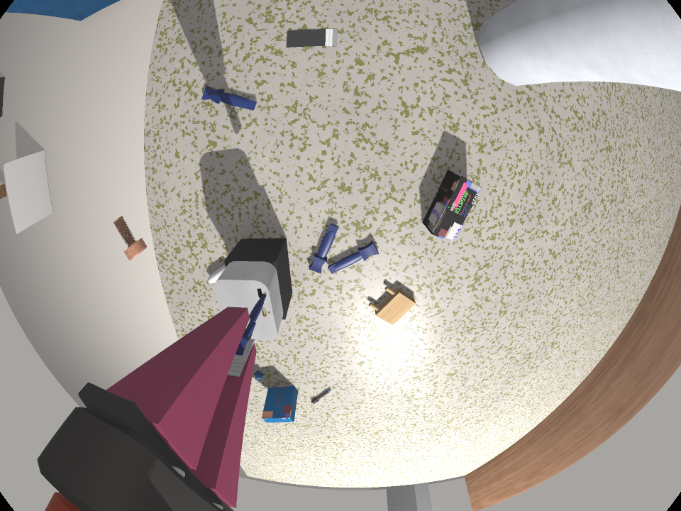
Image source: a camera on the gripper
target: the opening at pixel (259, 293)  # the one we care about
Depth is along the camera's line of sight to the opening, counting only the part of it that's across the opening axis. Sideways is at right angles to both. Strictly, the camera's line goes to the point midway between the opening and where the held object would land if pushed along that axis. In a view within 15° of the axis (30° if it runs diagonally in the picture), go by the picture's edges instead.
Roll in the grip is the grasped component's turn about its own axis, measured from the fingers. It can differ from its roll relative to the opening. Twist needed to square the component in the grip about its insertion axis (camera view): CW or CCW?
CCW
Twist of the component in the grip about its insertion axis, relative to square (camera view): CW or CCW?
CW
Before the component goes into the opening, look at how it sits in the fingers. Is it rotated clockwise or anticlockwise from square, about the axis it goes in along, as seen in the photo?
It's rotated clockwise from square.
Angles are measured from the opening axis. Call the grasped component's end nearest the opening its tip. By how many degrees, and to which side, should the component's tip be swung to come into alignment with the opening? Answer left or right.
4 degrees, left
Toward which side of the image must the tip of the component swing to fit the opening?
Left
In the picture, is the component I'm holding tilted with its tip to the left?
No
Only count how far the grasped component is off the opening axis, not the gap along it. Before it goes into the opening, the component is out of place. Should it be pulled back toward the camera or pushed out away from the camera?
Pushed out
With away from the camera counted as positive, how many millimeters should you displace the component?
11 mm
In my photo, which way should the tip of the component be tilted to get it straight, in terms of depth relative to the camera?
Toward the camera
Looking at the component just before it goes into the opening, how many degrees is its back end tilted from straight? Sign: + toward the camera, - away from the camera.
+8°
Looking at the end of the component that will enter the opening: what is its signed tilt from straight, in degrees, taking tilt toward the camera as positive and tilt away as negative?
-8°
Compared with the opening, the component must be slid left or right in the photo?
Left
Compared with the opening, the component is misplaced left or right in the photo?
Right
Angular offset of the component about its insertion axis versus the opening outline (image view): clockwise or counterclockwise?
clockwise
